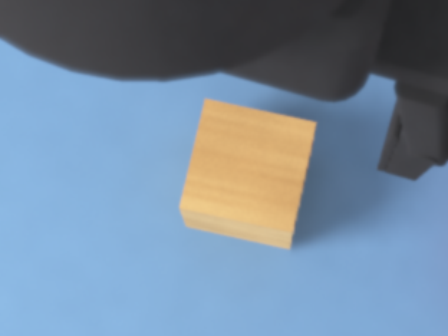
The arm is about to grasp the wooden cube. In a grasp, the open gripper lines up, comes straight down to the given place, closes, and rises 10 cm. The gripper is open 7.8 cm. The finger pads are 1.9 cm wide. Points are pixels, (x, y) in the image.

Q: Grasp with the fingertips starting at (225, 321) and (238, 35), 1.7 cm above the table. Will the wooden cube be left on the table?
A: No.
